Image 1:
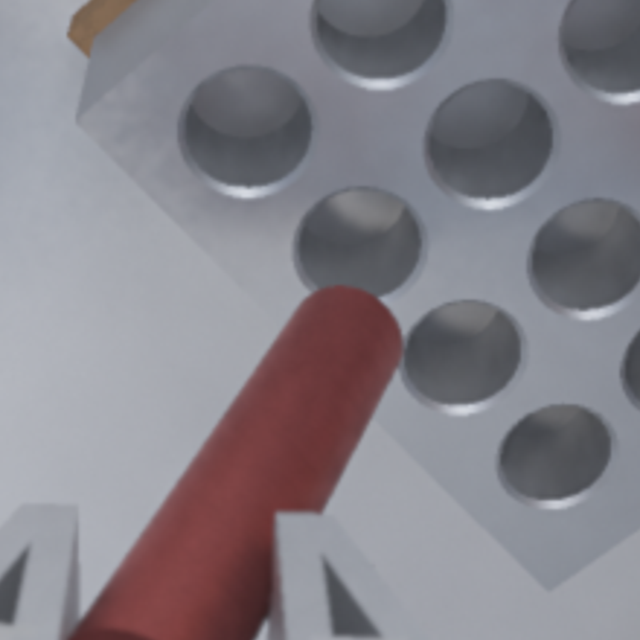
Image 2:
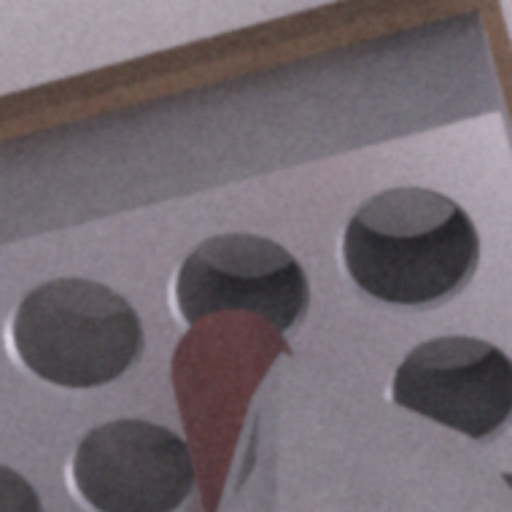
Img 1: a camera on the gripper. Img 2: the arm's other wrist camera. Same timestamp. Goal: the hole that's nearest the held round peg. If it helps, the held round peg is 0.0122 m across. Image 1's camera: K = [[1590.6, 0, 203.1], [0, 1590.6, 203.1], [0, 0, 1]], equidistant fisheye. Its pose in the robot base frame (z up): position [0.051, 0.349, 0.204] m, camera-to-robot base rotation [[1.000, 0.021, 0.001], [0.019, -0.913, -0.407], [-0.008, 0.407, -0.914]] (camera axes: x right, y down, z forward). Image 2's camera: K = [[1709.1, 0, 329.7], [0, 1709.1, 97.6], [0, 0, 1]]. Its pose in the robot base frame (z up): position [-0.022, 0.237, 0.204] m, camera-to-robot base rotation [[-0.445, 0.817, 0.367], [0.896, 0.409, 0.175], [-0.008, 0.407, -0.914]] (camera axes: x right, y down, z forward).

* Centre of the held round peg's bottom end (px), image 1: [346, 339]
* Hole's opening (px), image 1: [360, 249]
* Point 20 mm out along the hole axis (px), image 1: [376, 333]
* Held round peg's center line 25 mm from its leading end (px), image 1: [276, 456]
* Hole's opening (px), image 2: [239, 295]
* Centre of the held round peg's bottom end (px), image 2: [232, 369]
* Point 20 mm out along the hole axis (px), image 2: [227, 397]
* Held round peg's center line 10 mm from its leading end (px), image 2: [243, 399]
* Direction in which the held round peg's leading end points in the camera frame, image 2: [-0.16, -0.13, 0.98]
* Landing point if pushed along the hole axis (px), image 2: [242, 270]
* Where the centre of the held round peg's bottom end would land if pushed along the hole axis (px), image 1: [333, 256]
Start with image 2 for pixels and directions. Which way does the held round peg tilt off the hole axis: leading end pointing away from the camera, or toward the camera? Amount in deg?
17.2 degrees away
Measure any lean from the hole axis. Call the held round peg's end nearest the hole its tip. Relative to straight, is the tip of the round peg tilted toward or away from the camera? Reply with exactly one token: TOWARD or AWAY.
AWAY
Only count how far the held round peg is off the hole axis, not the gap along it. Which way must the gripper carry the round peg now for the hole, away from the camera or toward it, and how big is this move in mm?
Away from the camera, 3 mm.
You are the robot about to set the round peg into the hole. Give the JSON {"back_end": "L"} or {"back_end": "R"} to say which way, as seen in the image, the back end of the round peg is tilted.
{"back_end": "R"}
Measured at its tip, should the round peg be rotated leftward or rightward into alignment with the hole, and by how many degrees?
Rightward, 8.0°
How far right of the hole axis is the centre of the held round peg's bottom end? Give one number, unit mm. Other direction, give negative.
0
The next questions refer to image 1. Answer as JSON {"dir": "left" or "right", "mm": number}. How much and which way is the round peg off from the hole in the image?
{"dir": "left", "mm": 3}
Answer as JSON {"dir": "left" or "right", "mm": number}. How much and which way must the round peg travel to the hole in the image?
{"dir": "right", "mm": 3}
